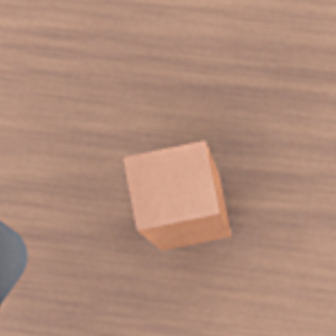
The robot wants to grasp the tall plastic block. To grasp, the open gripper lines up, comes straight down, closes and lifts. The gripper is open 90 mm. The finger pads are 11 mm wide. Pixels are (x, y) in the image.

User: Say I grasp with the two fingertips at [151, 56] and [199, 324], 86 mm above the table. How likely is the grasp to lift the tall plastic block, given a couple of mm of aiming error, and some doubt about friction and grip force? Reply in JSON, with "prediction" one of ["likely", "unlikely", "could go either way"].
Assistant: {"prediction": "likely"}
